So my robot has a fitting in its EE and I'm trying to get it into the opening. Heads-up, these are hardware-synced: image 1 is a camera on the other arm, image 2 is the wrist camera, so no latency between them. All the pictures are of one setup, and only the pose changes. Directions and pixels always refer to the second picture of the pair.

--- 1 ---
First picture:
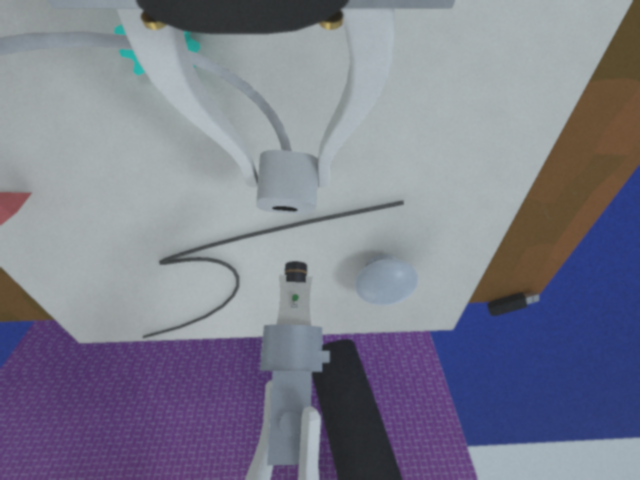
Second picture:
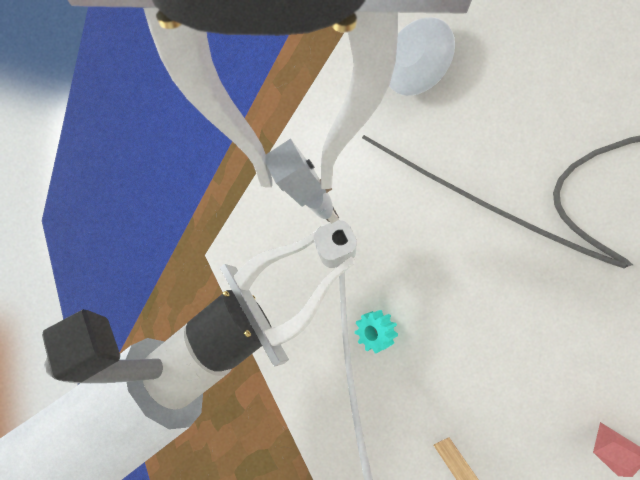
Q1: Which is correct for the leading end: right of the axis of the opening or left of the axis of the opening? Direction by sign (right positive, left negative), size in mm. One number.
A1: -4.0

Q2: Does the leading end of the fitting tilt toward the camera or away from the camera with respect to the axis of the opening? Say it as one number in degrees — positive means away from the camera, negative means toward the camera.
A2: 6

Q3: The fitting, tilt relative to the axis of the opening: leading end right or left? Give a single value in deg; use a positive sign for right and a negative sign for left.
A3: 14

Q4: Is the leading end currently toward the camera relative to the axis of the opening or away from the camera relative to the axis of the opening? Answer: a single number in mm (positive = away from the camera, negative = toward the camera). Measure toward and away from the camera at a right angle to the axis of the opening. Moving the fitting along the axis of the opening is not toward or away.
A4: 5.6
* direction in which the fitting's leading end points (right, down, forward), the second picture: [0.31, 0.23, 0.92]

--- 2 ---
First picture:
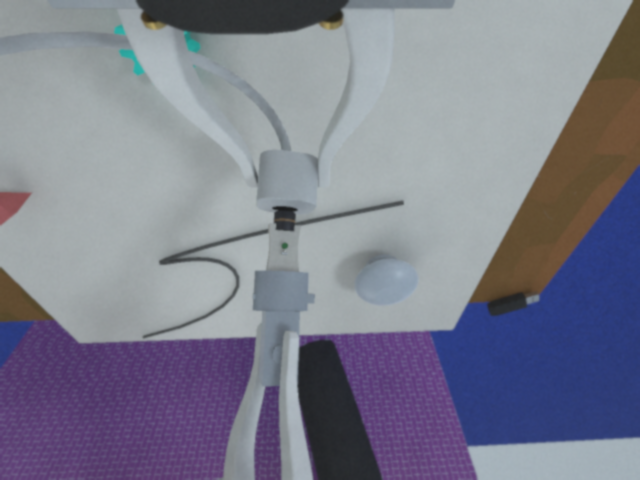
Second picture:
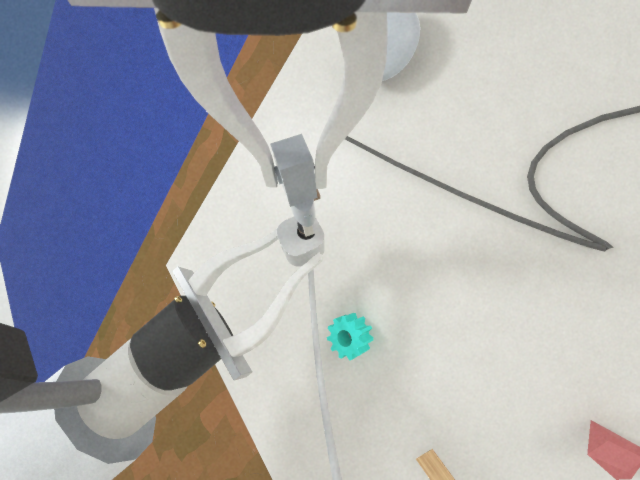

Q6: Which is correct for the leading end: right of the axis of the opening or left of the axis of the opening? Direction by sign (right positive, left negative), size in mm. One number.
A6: 0.5

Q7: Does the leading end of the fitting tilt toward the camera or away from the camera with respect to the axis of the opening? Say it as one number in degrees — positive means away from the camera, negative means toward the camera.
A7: -1

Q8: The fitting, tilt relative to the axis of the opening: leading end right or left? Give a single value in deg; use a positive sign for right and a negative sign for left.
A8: 1

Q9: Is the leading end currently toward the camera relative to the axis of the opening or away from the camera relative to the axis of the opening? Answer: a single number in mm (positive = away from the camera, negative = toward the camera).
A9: 0.3
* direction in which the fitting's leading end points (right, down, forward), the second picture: [0.05, 0.40, 0.91]

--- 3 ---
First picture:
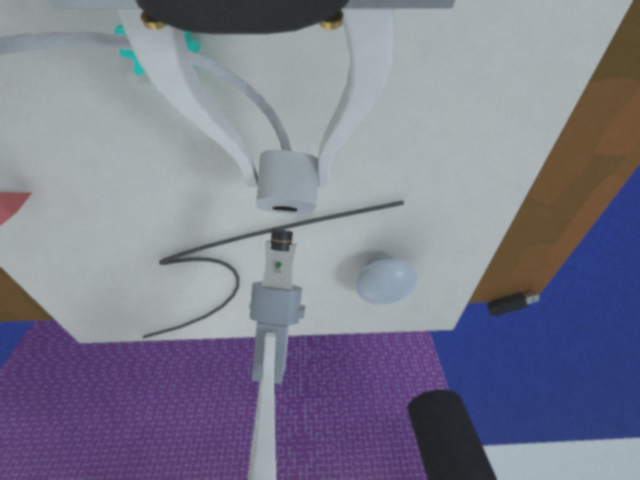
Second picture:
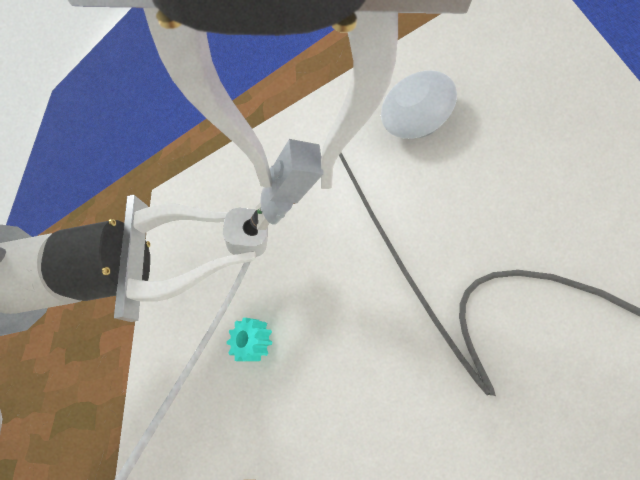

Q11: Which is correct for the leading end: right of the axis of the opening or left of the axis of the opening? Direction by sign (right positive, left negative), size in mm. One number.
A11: 3.9

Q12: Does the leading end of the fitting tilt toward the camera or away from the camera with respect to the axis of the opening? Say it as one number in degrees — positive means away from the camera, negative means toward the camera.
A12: 4

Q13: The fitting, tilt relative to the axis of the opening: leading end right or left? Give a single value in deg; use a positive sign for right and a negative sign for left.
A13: -17

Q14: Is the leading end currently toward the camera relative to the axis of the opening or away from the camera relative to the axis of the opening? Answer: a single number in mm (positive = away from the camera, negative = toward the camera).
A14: -1.1
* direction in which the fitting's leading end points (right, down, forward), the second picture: [-0.44, 0.32, 0.84]

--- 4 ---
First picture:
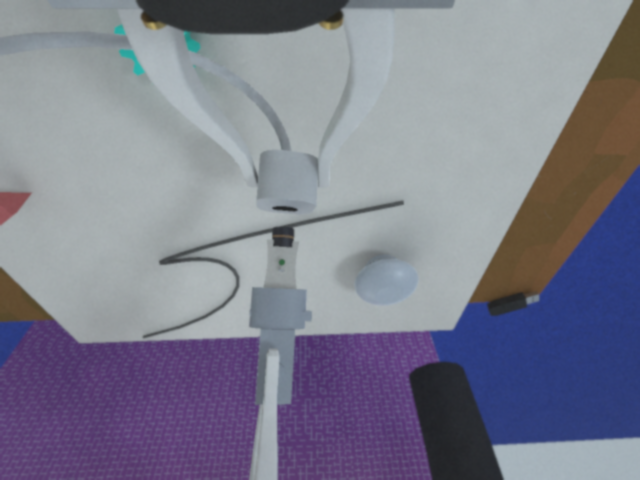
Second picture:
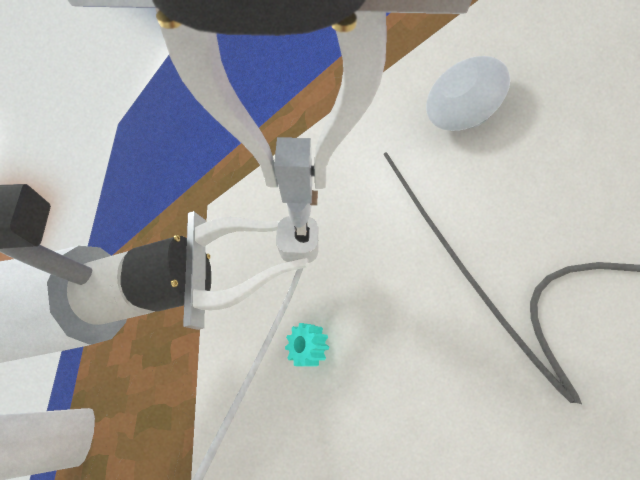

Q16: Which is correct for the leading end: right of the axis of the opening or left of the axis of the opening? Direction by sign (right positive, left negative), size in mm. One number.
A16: 0.0

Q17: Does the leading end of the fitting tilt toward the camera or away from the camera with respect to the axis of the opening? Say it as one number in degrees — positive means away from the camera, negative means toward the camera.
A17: 0

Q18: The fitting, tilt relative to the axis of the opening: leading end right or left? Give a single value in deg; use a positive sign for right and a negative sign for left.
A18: 0

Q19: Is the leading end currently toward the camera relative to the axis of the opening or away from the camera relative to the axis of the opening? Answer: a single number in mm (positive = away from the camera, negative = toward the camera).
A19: 0.0
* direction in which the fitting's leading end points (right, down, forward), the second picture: [0.00, 0.39, 0.92]

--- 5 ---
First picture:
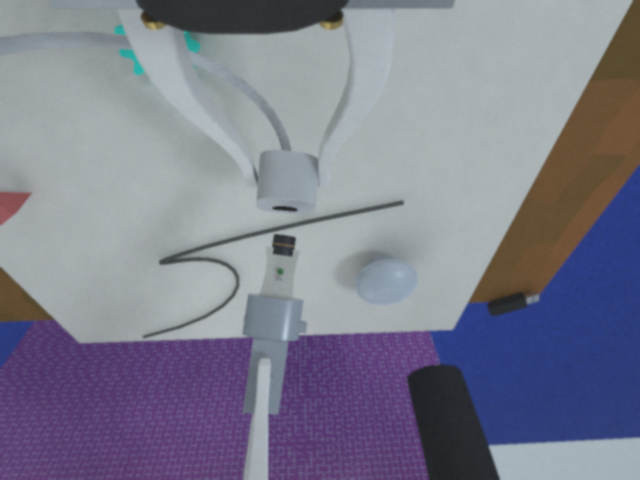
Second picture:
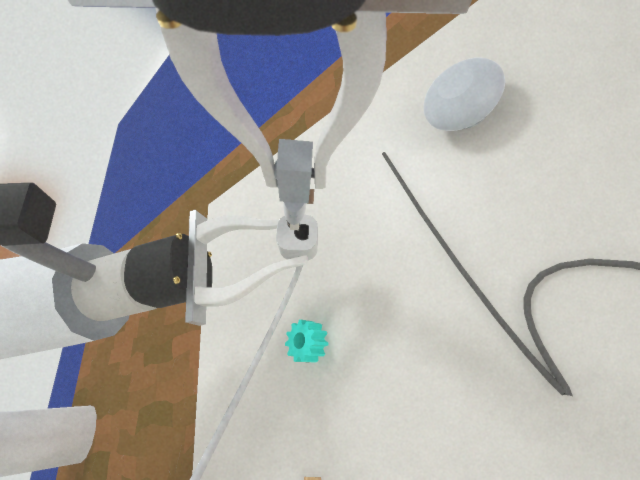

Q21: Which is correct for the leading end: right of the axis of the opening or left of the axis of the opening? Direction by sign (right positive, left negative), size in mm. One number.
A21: -4.3

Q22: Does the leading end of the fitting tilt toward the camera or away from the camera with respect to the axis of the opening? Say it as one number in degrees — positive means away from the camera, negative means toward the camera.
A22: 5

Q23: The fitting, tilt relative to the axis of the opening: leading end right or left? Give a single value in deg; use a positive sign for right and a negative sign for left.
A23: -4

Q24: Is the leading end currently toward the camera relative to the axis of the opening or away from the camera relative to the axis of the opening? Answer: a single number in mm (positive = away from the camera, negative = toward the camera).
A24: 1.5
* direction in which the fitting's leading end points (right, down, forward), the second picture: [-0.08, 0.32, 0.95]

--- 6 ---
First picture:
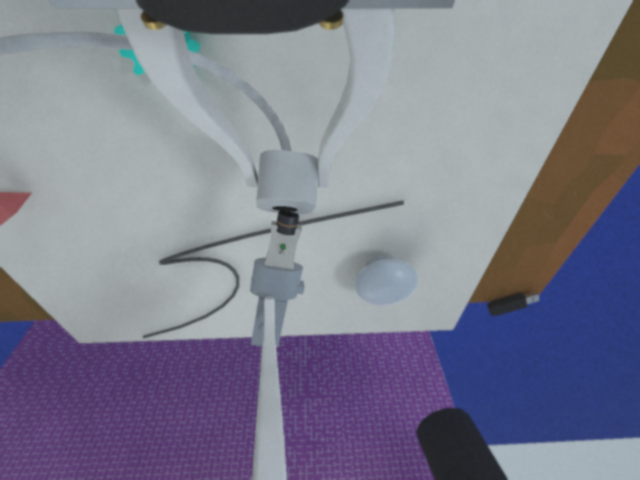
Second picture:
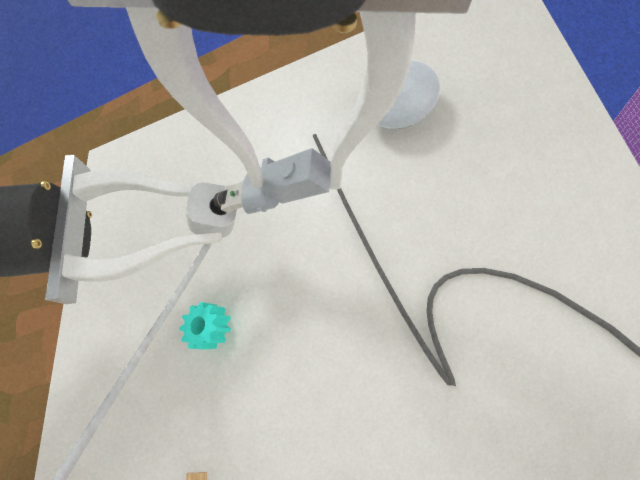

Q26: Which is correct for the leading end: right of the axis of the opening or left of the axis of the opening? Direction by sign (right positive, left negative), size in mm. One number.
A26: 0.1

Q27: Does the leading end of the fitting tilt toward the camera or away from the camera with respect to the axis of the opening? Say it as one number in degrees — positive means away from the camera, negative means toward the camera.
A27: 7

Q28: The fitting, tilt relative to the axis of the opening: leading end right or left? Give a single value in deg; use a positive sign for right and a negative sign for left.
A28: -32

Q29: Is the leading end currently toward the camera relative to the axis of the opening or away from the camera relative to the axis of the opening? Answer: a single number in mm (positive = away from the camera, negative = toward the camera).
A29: 2.0
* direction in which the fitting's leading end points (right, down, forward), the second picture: [-0.78, 0.10, 0.62]
